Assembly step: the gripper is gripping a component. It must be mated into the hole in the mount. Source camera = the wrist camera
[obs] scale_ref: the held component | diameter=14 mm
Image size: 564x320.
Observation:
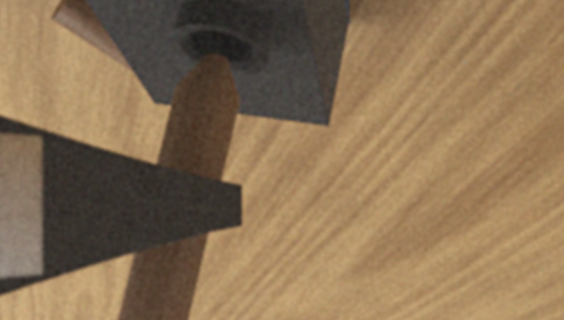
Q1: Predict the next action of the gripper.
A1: Swing the component's back end 7.2° nearer to the camera, pivoting on its leading end. Then push it straight in.

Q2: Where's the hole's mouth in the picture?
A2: (218, 50)

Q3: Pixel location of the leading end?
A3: (217, 58)

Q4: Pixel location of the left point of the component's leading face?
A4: (206, 55)

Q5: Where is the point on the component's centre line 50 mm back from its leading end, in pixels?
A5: (160, 287)

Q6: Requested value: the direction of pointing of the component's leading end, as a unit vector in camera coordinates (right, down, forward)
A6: [0.23, -0.96, 0.15]

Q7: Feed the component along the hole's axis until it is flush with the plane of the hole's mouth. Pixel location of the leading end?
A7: (219, 50)

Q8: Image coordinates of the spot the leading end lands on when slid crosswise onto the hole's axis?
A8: (216, 59)
